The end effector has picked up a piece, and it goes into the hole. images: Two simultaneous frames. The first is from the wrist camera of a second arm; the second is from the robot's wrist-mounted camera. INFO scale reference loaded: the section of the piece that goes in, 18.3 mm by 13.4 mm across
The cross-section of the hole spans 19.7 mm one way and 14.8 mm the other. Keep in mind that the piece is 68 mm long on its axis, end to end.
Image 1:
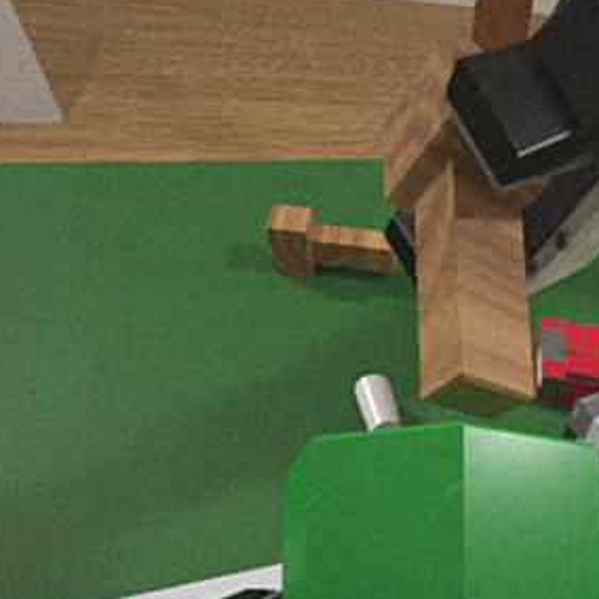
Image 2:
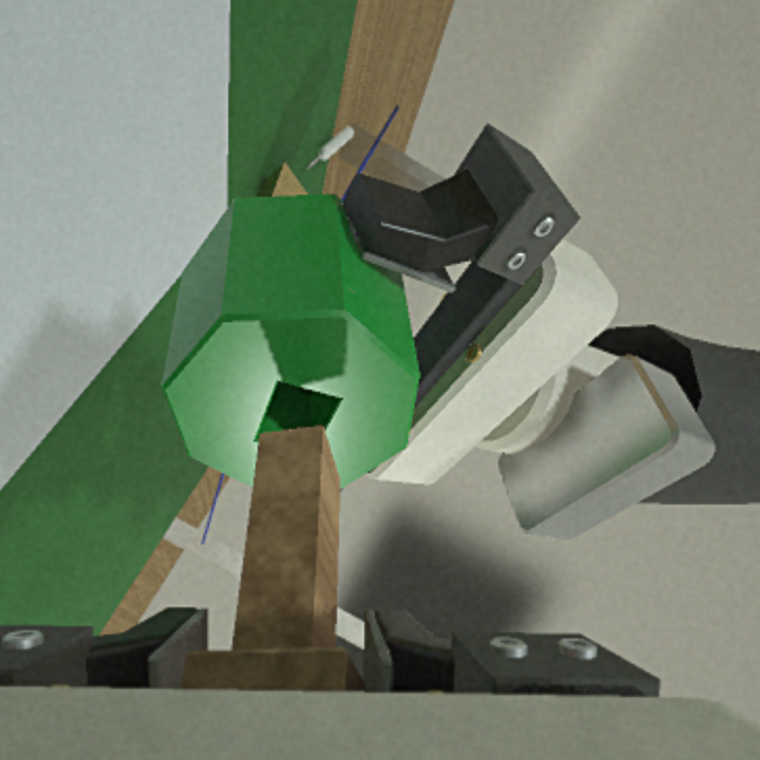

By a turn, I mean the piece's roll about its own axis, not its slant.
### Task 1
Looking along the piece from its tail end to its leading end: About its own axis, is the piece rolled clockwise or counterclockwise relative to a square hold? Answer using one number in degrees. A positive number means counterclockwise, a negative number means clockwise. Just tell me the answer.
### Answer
13

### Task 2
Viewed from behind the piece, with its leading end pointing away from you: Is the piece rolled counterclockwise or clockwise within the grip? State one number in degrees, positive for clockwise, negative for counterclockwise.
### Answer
-13
